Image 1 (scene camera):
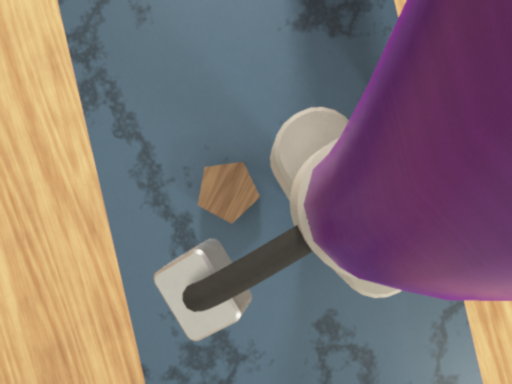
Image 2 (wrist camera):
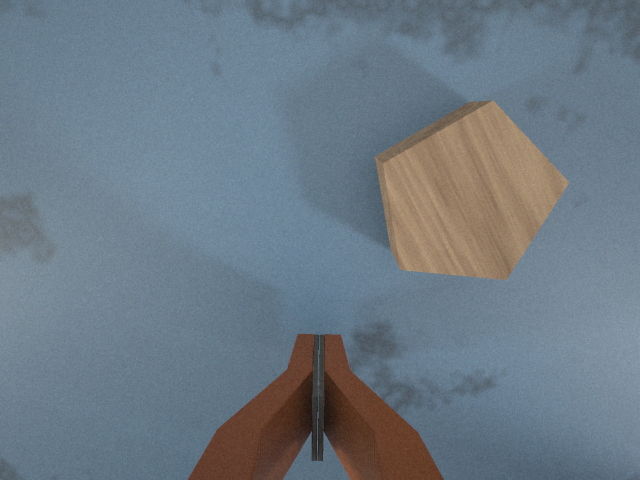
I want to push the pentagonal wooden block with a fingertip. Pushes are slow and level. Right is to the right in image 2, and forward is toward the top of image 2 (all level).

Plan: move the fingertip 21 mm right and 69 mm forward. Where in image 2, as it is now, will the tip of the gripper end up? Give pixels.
(388, 164)

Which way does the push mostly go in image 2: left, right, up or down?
up

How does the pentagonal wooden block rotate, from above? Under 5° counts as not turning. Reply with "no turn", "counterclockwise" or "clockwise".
clockwise
